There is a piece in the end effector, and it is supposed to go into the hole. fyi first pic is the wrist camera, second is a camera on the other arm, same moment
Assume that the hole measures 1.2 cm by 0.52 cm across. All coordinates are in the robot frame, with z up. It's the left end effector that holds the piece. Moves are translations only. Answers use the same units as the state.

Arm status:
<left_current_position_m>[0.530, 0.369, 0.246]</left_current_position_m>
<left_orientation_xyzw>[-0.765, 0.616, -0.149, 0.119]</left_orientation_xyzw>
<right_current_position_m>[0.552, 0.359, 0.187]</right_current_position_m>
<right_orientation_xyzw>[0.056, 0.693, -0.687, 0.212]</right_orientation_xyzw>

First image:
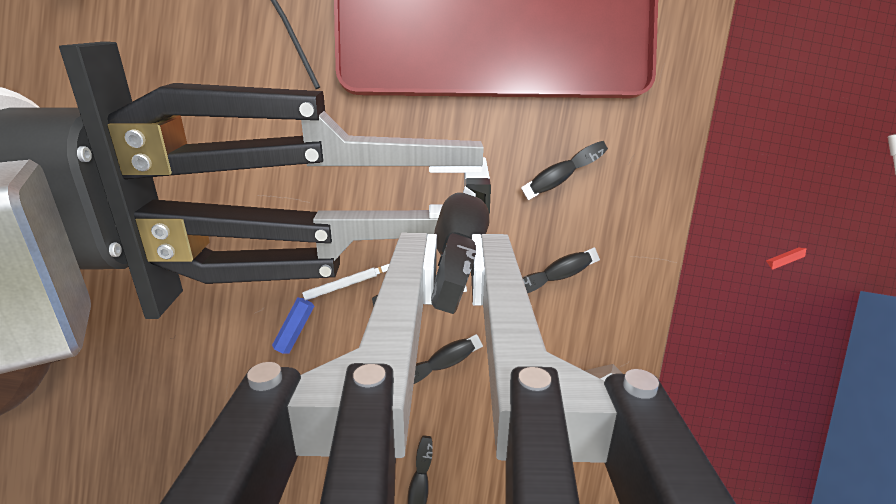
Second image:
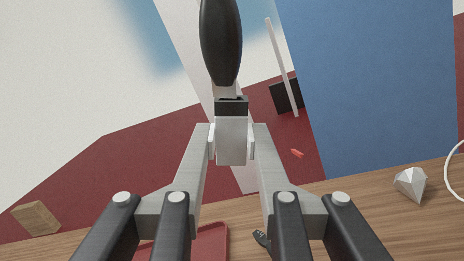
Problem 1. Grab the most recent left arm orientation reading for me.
[-0.765, 0.616, -0.149, 0.119]
